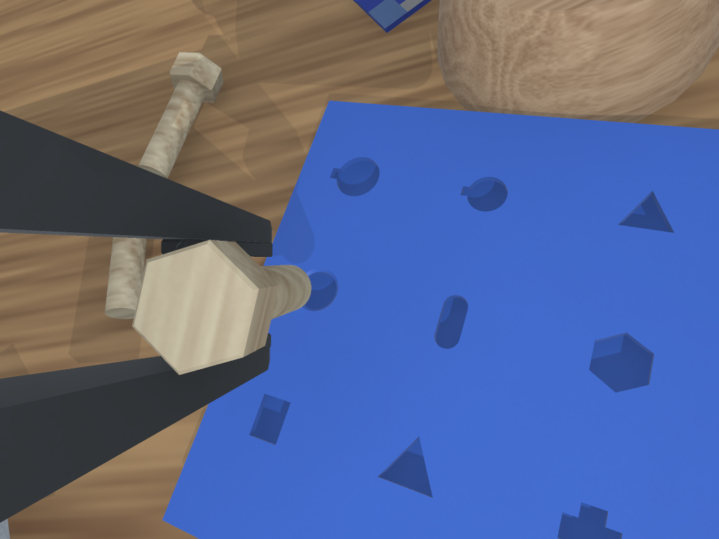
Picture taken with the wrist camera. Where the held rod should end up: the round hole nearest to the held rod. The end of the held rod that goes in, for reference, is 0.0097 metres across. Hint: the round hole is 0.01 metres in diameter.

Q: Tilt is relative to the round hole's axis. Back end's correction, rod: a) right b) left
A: b

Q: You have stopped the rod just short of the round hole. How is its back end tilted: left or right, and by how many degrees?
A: Right, 8°

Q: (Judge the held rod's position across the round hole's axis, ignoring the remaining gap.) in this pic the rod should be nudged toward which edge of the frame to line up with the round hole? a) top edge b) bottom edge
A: a

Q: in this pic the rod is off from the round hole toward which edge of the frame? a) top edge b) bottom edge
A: b

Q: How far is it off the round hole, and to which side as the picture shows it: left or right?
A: 2 mm to the right

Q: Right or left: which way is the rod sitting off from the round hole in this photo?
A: right

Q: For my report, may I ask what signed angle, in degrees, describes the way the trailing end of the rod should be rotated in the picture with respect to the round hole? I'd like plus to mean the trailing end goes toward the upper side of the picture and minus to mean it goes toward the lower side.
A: +24°

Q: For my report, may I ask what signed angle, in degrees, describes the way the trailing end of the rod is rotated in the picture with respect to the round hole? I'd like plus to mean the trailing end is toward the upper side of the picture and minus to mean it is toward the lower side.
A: -24°
